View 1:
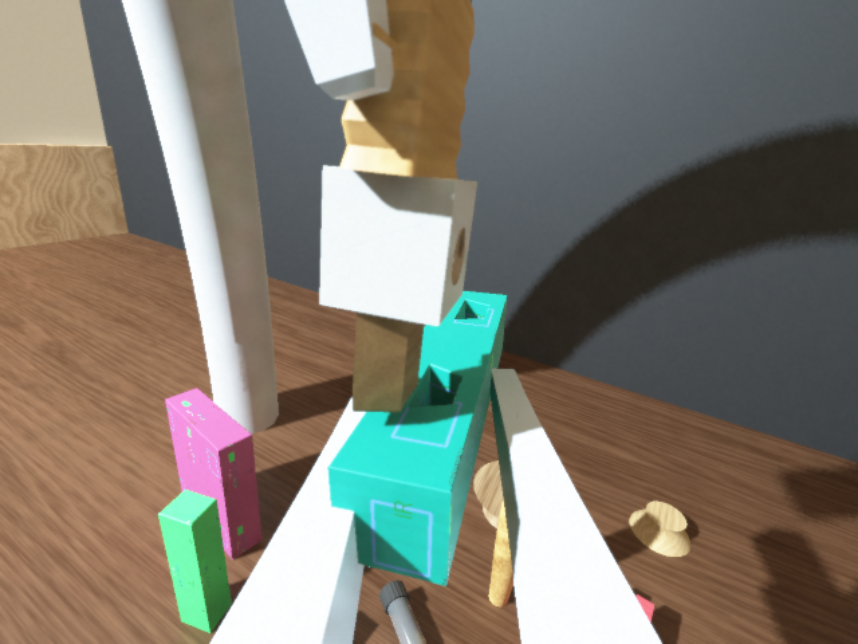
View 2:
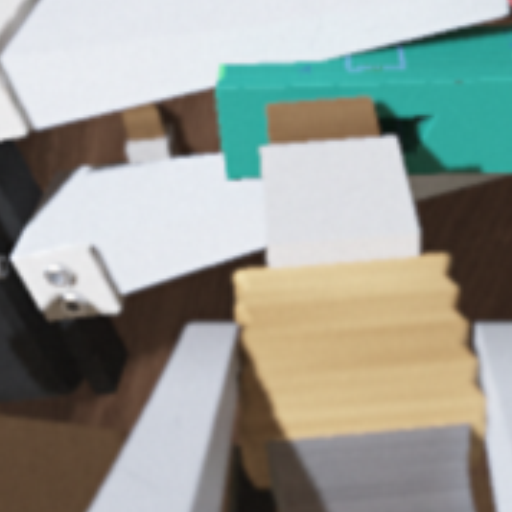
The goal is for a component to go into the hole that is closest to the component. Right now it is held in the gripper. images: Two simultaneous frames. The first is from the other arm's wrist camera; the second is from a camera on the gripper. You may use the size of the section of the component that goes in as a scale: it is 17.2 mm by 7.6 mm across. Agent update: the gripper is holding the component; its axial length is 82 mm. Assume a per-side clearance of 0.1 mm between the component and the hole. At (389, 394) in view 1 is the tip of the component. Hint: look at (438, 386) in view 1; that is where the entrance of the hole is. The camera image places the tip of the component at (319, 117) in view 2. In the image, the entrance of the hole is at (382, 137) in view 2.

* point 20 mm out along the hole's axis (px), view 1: (441, 294)
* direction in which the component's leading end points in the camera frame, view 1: [-0.10, 0.94, 0.33]
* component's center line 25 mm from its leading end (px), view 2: (334, 220)
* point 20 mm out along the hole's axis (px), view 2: (390, 209)
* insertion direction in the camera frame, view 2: [-0.01, -0.60, 0.80]
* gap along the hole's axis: 3.4 mm
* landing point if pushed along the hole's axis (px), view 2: (318, 106)
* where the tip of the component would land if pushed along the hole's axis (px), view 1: (390, 409)
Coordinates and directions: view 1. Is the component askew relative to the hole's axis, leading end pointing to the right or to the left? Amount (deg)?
left, 5 degrees
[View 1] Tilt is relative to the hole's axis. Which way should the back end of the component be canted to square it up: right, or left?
It should be canted left.
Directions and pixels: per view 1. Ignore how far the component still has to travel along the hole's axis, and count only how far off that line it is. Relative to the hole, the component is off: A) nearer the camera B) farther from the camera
A
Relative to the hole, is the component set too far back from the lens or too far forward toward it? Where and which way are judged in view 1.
Too far forward toward the lens, 8.6 mm.
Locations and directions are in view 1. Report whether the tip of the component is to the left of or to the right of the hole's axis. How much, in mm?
left, 9.4 mm
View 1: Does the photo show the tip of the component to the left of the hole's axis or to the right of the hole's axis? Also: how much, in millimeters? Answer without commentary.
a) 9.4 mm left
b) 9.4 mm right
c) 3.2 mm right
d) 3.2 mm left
a
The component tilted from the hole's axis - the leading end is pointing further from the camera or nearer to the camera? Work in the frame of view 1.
nearer
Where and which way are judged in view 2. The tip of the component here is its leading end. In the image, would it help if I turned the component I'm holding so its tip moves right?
Yes
